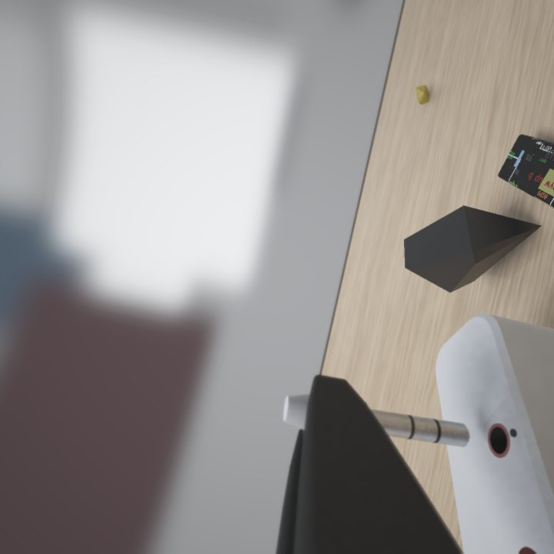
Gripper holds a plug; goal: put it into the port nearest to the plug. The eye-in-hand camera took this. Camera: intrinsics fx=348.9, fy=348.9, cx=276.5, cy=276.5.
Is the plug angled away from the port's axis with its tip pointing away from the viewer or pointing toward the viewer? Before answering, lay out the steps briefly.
If it were straight, the plug would be seen about 58° from end-on
It's seen about 56° from end-on
Its back end leans 58 - 56 = 2° toward the viewer, so its tip points away from the viewer
=> Away
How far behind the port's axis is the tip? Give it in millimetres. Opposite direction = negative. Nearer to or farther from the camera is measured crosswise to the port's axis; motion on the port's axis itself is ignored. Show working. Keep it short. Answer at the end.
Tip at x=464, y=435, port at x=498, y=440
Gap along the axis ≈ 6.1 mm
Pushed straight in, it lands at x=485, y=439
Its miss has a component of 13.3 px away from the viewer
Scale that way ≈ 2.48 px/mm
Offset = 13.3 / 2.48 = 5.4 mm
=> 5.4
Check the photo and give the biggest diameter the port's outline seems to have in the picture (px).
28 px
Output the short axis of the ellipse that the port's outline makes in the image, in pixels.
17 px
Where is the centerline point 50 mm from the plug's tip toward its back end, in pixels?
x=292, y=409
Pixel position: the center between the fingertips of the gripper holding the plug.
x=321, y=407
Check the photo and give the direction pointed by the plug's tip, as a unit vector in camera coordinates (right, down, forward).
[0.98, 0.17, 0.07]
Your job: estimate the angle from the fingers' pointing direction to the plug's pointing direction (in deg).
89°
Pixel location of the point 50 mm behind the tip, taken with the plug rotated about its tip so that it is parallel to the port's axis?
x=293, y=397
